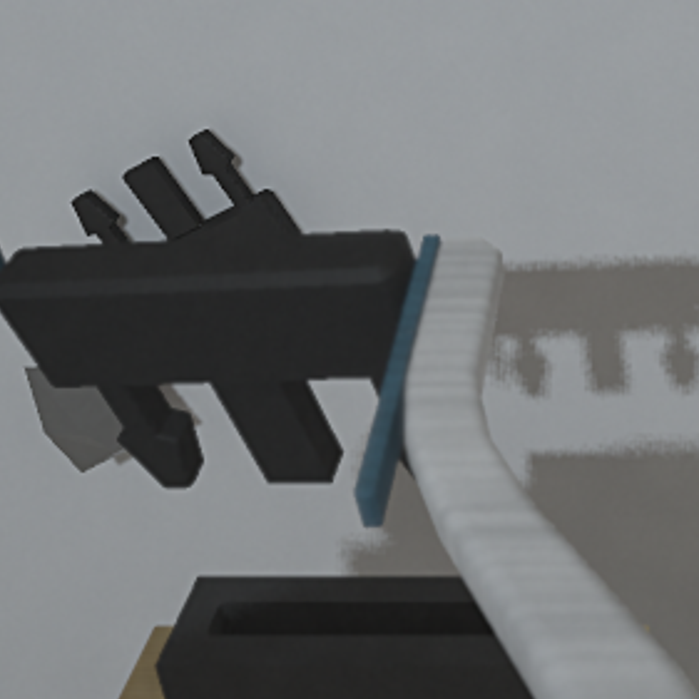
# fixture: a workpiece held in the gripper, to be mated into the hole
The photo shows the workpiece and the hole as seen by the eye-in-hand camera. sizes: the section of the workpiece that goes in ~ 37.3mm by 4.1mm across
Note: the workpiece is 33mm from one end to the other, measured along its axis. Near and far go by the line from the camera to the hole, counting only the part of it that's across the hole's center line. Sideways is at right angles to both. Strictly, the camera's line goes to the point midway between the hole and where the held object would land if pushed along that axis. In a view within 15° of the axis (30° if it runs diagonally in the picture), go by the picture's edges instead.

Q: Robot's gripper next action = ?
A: Tilt the workpiece's back end 12 degrees right and 7 degrees away from the camera, pivoting on its leading end. Turn it 6 degrees counterclockwise, as seen from its back end. Shift the workpiece 4.6 mm right and 6.0 mm towards the camera. Then guide it straight in.

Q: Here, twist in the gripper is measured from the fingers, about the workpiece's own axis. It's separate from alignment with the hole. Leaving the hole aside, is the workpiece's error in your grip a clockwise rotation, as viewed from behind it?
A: Yes

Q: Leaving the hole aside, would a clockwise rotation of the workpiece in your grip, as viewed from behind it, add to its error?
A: Yes
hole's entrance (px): (378, 618)
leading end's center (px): (308, 470)
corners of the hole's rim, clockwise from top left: (219, 602), (545, 602), (541, 635), (204, 635)
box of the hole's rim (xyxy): [204, 602, 545, 635]
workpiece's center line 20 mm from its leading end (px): (241, 348)
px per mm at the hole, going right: 9.2
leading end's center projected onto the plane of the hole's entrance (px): (331, 592)
